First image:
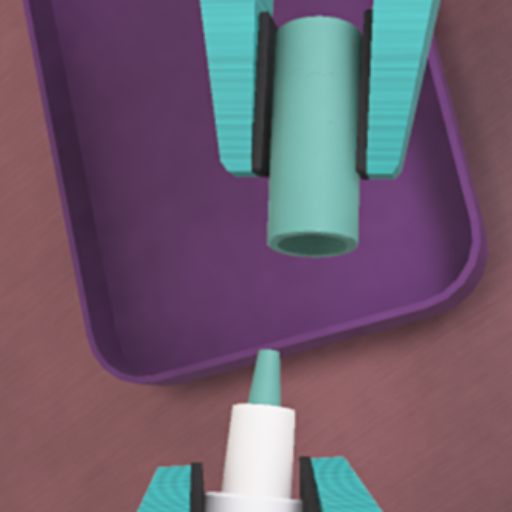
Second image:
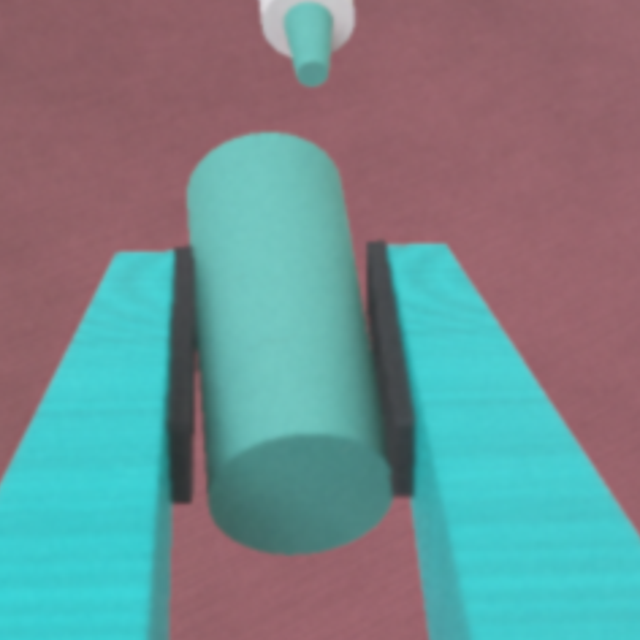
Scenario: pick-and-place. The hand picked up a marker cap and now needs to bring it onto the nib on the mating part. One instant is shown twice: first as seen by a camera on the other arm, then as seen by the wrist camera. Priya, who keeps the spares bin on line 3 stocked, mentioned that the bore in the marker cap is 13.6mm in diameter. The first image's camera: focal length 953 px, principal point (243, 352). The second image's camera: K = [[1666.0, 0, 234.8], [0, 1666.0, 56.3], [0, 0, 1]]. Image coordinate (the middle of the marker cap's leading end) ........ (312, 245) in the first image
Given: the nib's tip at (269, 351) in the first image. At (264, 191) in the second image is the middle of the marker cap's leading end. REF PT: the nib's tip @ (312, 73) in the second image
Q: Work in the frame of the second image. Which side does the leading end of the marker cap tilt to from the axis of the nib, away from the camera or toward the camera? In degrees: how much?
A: 0°
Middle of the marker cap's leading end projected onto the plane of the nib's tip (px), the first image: (303, 353)
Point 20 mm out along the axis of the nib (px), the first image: (278, 250)
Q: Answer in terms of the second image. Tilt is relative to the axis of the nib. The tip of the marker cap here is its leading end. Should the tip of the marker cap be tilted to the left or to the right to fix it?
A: The tip should be tilted to the right.
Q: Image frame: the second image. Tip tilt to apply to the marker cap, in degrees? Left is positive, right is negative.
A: -3°
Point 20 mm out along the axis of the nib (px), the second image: (321, 180)
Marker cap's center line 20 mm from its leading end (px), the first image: (315, 147)
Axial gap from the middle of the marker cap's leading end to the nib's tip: 21.3 mm
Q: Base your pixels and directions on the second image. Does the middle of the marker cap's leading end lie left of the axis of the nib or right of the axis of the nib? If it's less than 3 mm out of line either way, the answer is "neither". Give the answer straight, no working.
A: Left
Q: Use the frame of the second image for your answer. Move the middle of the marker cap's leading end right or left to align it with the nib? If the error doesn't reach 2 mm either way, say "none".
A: Right
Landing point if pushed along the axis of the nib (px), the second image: (259, 76)
